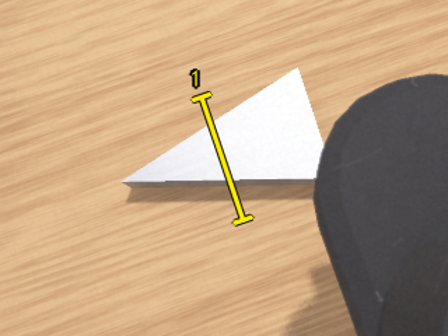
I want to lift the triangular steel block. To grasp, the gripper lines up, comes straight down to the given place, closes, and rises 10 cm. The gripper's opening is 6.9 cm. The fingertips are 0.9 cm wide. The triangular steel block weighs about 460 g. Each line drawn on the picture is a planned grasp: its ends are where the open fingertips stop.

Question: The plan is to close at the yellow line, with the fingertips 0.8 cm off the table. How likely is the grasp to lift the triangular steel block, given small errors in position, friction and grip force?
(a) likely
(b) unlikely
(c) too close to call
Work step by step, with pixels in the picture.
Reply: Open fingertips: [201, 97] and [243, 220]
Way in: clear.
The fingers overlap it by 1.1 cm from their tips.
Width at the pads: 3.1 cm
Once gripped, the pads press on it about 15° from head-on.
Weight: about 460 g
Center of mass: [252, 146], 1.7 cm horizontally from the middle of where it's gripped
The pads can hold that.
Answer: a
